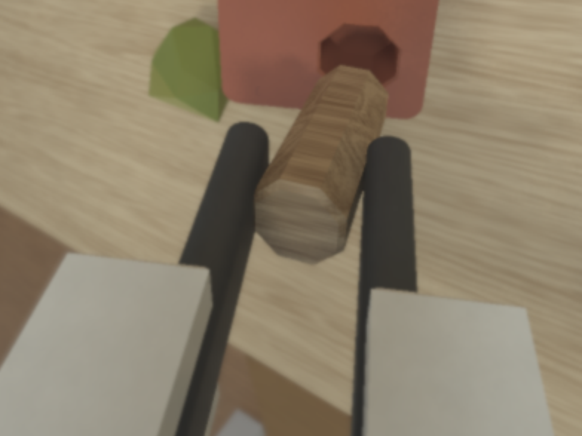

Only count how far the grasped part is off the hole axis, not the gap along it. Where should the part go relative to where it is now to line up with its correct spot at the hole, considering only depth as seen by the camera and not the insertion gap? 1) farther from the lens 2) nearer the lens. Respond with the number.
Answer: 2

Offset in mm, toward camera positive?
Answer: -3 mm

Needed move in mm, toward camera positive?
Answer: 3 mm

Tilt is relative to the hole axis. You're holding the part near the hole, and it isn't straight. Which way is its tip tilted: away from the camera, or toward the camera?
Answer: away

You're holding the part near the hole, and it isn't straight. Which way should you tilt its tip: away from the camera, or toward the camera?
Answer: toward

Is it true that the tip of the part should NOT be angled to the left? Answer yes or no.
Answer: no

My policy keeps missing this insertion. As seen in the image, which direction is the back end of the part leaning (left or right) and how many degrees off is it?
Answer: Left, 10 degrees

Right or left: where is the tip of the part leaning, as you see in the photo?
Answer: right
